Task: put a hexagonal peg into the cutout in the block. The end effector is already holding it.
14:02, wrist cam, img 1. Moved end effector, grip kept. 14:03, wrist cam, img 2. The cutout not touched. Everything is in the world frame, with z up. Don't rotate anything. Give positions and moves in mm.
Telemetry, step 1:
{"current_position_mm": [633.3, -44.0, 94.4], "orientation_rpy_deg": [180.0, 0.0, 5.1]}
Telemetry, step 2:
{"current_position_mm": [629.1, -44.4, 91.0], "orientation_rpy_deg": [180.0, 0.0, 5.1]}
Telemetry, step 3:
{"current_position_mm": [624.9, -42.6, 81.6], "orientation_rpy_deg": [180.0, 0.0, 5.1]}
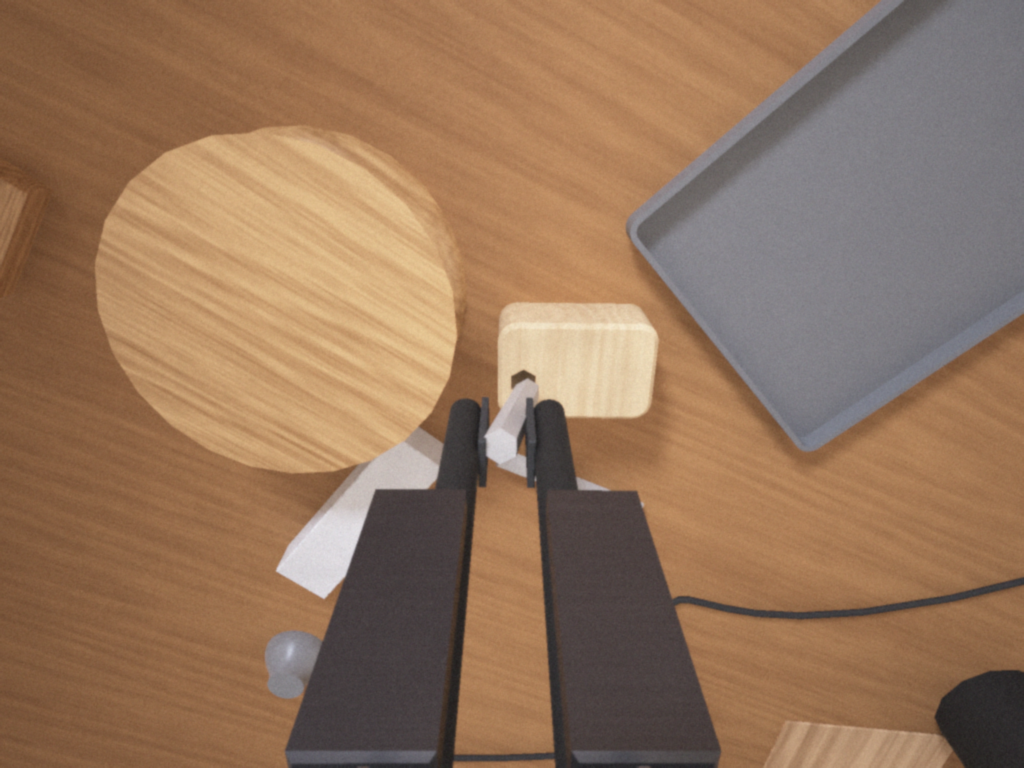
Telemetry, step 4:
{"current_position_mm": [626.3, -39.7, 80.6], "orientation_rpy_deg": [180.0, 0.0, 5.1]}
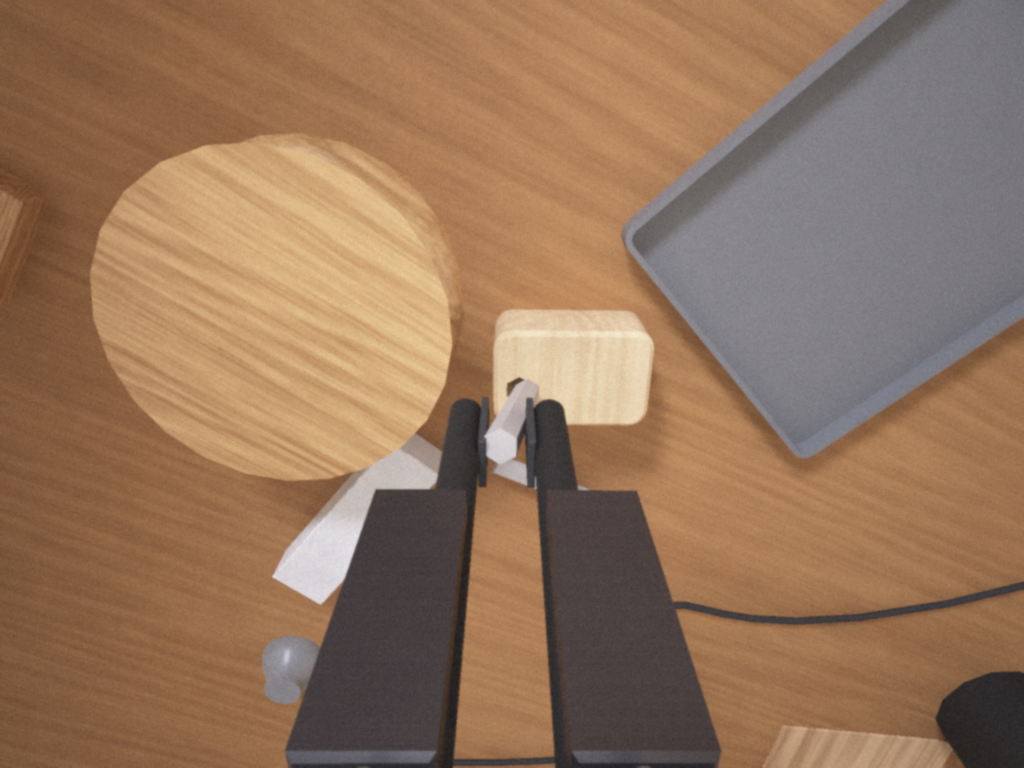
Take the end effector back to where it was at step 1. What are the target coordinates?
[633.3, -44.0, 94.4]
